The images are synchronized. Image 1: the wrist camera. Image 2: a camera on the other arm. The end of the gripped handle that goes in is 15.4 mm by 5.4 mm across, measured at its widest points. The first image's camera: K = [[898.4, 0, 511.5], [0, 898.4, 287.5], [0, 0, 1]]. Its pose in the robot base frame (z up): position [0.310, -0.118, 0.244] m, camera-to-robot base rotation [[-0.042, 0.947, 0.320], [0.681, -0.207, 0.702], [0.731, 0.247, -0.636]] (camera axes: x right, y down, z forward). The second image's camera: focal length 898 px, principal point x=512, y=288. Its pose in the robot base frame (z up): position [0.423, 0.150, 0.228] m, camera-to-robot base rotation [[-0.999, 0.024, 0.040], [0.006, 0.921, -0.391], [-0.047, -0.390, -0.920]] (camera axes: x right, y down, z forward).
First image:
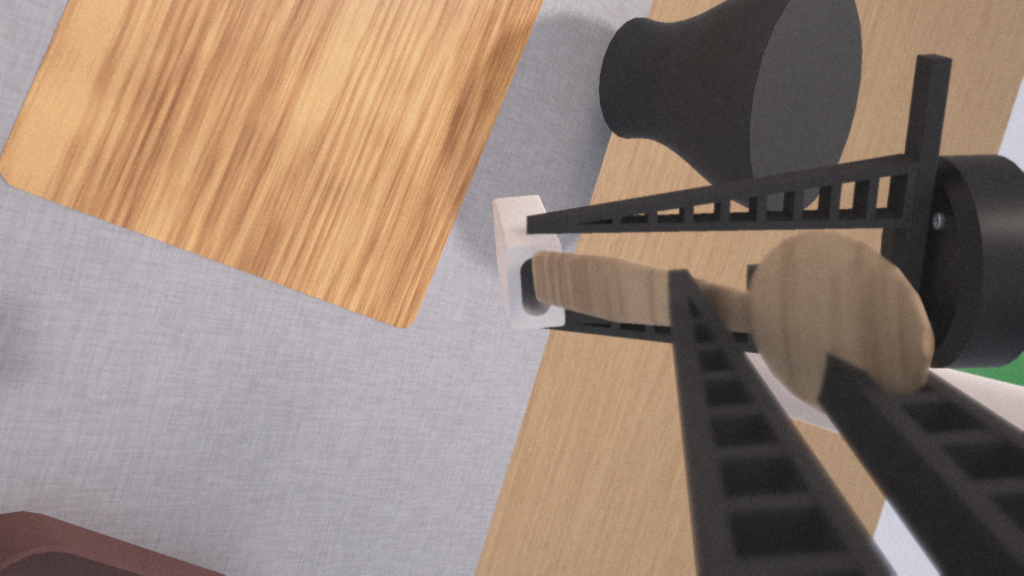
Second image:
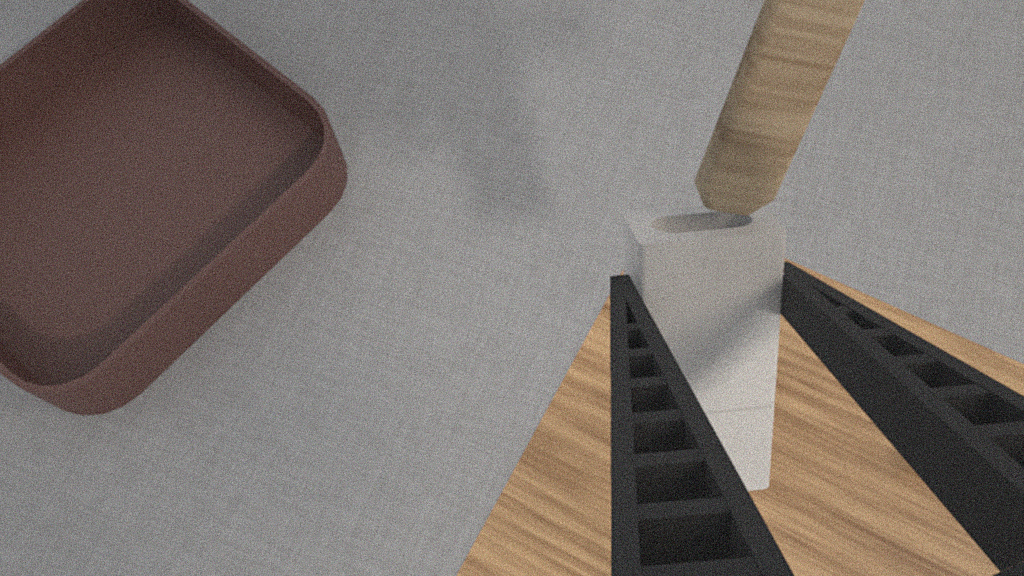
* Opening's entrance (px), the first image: x=535, y=287
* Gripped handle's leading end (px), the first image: x=538, y=275
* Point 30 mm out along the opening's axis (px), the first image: x=548, y=326
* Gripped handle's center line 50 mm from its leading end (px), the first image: x=603, y=287
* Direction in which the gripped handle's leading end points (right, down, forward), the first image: [-0.28, -0.07, 0.96]
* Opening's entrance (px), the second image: x=701, y=221
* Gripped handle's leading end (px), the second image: x=726, y=208
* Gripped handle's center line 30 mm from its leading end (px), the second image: x=791, y=54
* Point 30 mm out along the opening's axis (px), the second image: x=705, y=56
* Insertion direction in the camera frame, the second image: [0.07, 0.90, 0.42]
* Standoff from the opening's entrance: 0.25 cm
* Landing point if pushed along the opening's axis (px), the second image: x=726, y=220
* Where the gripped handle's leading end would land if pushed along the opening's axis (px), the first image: x=537, y=273

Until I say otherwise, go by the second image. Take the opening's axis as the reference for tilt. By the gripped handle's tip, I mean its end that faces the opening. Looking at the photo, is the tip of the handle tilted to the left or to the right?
To the left.

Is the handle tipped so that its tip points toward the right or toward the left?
Its tip points toward the left.

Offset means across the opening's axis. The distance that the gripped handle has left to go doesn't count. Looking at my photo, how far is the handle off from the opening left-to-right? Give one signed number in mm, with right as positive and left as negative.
+4.4 mm

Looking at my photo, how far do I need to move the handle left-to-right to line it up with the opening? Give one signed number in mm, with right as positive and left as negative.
-4.4 mm

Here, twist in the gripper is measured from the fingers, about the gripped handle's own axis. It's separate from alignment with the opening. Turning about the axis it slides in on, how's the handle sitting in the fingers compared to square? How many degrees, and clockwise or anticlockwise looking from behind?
2 degrees anticlockwise

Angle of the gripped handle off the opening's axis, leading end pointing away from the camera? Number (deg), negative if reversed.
+8

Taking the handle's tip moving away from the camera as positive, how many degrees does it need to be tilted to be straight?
-8°

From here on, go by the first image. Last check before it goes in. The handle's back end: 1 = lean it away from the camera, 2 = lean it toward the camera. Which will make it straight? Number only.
1

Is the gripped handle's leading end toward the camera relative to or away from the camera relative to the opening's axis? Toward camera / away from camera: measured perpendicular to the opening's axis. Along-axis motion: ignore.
Toward
